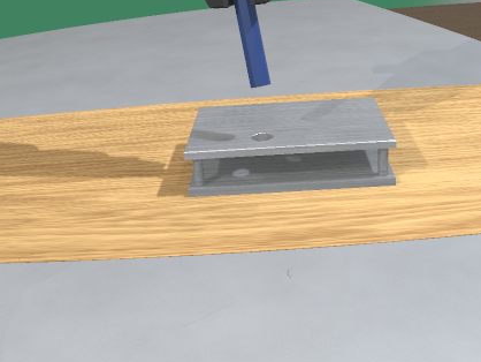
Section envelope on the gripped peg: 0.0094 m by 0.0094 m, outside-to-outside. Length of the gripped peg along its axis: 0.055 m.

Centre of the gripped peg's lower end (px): [260, 86]
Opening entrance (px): [262, 136]
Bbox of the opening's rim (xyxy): [251, 133, 273, 140]
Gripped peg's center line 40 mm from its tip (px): [244, 5]
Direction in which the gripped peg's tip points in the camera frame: [0.19, 0.98, 0.07]
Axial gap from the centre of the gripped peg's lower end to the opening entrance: 27.1 mm
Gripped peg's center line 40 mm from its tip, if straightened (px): [254, 3]

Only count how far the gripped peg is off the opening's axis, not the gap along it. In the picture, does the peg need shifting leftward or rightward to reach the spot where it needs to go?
It needs shifting leftward.

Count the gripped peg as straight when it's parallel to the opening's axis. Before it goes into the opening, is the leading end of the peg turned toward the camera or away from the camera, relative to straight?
toward

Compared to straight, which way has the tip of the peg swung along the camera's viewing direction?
Toward the camera

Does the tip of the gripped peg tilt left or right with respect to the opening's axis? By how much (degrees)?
Right, 7°

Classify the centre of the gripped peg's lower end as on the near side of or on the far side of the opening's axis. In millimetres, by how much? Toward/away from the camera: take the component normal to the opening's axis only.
Near side, 2.6 mm

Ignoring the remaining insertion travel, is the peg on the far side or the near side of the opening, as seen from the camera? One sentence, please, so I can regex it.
It is on the near side.
